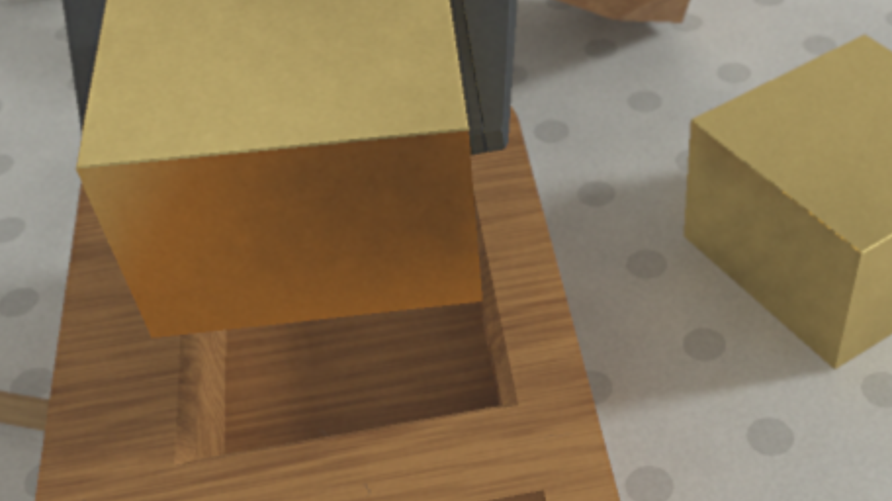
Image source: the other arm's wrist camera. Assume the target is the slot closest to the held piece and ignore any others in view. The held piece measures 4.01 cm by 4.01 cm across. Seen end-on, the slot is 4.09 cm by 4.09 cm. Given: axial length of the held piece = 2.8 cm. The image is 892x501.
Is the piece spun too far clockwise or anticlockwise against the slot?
clockwise
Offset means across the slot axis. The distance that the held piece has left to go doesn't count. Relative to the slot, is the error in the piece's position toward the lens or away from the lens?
Away from the lens
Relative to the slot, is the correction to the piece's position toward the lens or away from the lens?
Toward the lens
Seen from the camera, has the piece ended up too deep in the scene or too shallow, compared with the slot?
Too deep
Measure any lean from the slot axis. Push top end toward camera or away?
away
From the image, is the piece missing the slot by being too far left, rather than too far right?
No
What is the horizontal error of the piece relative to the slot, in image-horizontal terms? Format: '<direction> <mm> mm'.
right 1.1 mm
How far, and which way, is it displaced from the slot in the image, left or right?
1.1 mm right
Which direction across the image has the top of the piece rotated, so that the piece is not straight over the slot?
Right
